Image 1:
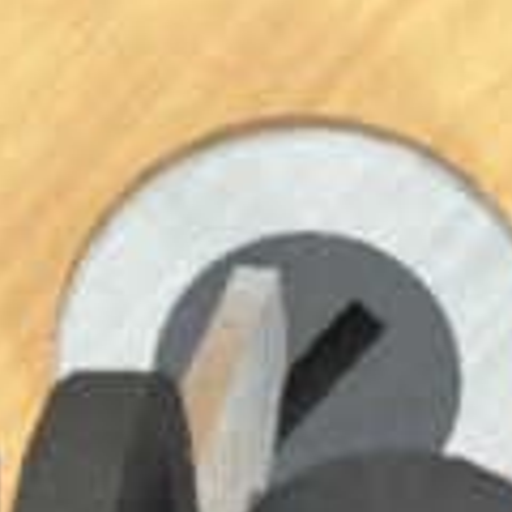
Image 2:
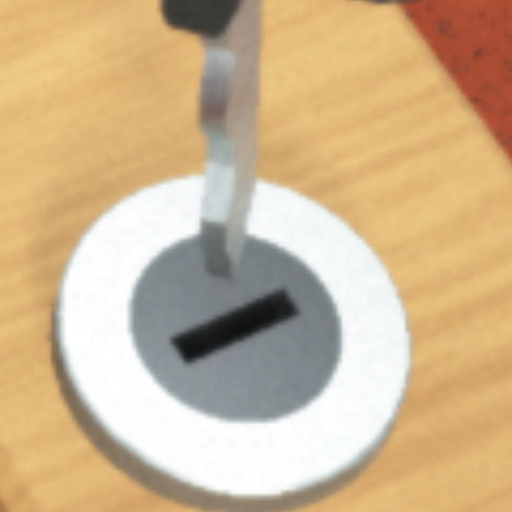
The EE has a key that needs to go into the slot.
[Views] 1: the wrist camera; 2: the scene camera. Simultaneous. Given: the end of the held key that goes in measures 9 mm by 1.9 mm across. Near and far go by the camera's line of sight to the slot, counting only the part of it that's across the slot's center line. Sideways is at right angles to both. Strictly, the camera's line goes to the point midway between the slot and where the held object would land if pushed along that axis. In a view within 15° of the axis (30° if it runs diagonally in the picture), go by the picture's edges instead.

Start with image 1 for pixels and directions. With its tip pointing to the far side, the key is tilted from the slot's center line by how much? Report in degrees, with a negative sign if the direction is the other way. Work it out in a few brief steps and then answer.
Tip at (265, 345)
20 mm back along its center line: (211, 488)
If it were straight, that would be at (288, 501)
The difference has a component of 22.9 px to the near side
At about 24.52 px/mm, that's 22.9 / 24.52 = 0.9 mm
Its back end leans asin(0.9 / 20) = 3° that way, so its tip points to the far side
Answer: 3
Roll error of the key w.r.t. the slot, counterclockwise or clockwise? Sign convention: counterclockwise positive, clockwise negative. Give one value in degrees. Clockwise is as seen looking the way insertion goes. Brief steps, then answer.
Across its tip, its midline runs from (244, 345) to (285, 346)
Matched to the slot, that would run from (250, 331) to (280, 359)
So it's rolled about 42° counterclockwise
Answer: 42
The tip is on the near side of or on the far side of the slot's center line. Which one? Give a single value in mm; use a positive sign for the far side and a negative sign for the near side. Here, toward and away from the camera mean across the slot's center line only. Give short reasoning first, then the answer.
Image 1: tip at (265, 345), slot at (306, 382)
Image 2: tip at (224, 261), slot at (235, 326)
Let g be the gap along the axis, d the offset away from image 1's camera, and s the offset to the right in image 1
s ≈ -1.6 mm
In image 1 it looks -2.0 mm out along the axis: 0.32 g + 0.95 d + 0.02 s = -2.0
In image 2 it looks 4.0 mm out along the axis: 0.51 g - 0.85 d + 0.13 s = 4.0
Solving: g = 3.1 mm, d = -3.1 mm
Answer: -3.1
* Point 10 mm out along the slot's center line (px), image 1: (320, 454)
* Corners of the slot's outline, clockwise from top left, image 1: (353, 296), (388, 326), (259, 467), (225, 437)
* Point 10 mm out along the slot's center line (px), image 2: (258, 254)
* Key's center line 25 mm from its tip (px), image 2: (230, 41)
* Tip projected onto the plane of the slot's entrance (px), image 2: (217, 282)
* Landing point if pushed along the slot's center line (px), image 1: (262, 326)
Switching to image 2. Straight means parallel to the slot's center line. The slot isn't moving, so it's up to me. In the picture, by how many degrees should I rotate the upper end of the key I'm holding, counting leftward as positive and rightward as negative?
-9°
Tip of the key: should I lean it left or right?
Left.
